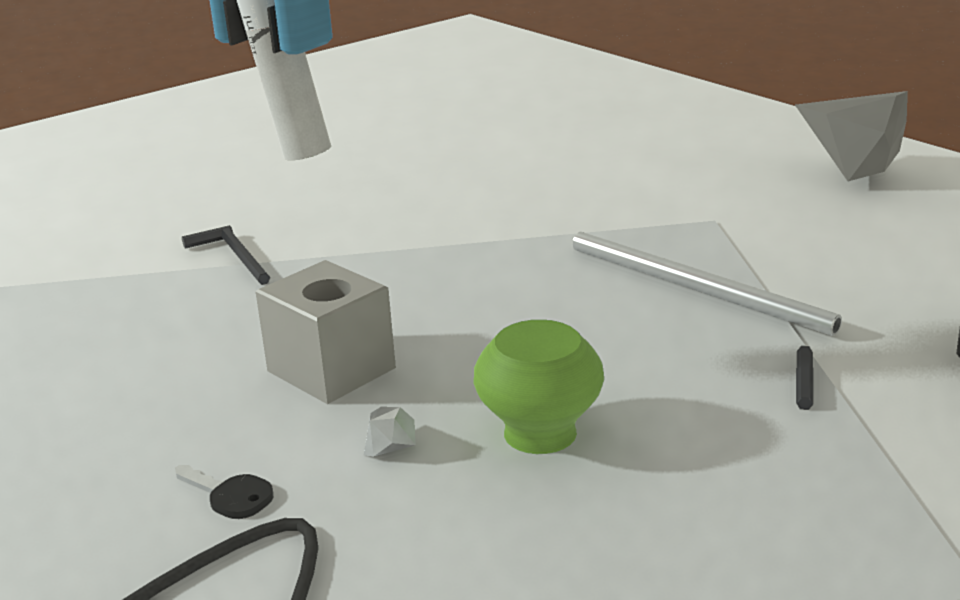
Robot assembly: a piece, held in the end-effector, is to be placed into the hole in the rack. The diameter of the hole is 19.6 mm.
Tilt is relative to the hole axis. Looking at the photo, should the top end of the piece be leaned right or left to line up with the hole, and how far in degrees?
Right, 9°
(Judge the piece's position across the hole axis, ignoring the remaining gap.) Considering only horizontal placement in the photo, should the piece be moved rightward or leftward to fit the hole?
It should be moved rightward.
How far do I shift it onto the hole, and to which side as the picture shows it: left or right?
1 mm to the right
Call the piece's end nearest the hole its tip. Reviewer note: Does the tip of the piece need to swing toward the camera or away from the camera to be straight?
The tip needs to swing 8° away from the camera.
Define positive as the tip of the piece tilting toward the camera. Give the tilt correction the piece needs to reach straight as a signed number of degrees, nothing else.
-8
